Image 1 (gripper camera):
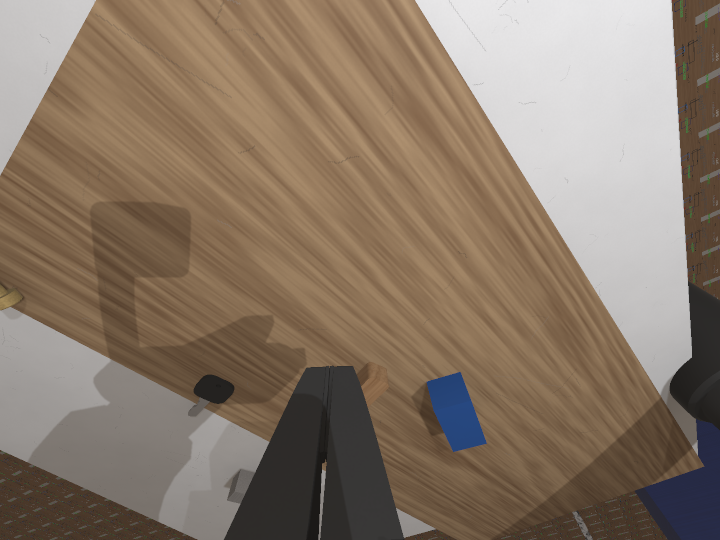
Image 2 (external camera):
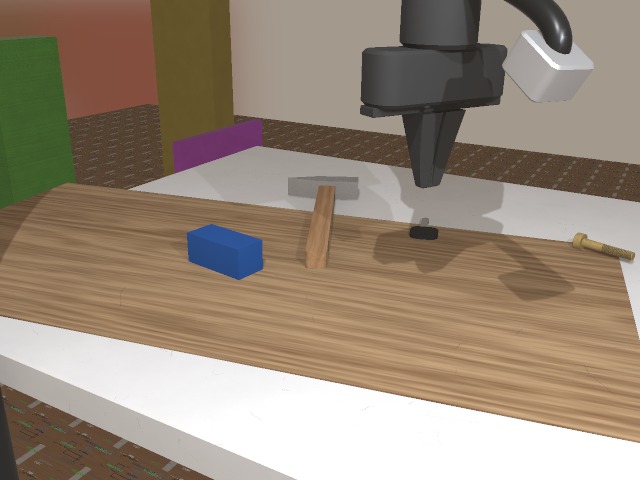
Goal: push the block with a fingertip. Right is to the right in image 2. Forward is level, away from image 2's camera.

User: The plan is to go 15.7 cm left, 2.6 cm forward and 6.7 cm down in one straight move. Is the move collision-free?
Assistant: Yes.
